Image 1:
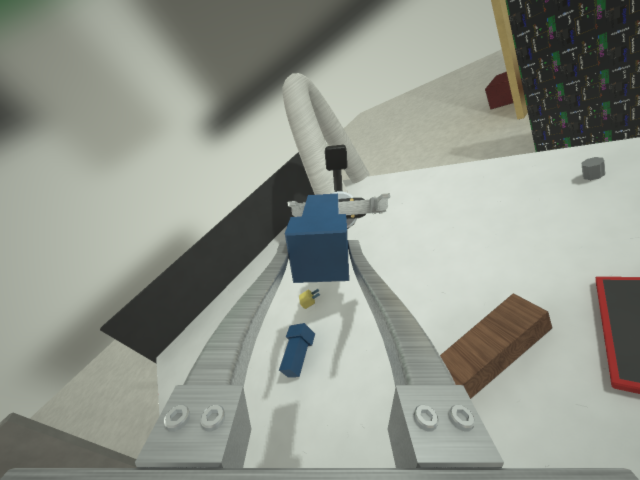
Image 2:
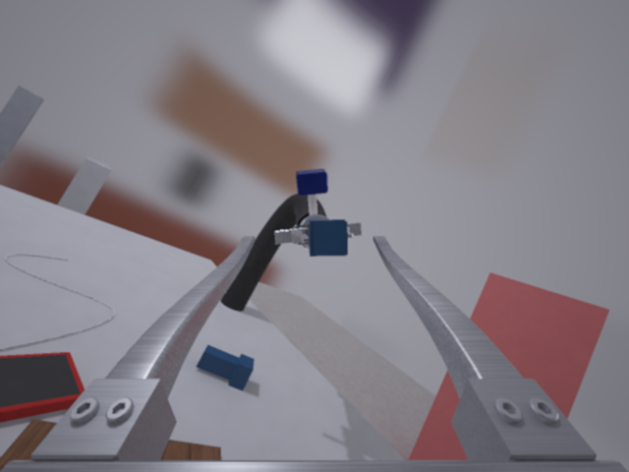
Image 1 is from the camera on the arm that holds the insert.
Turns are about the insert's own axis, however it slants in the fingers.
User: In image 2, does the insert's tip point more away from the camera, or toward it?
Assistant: Toward
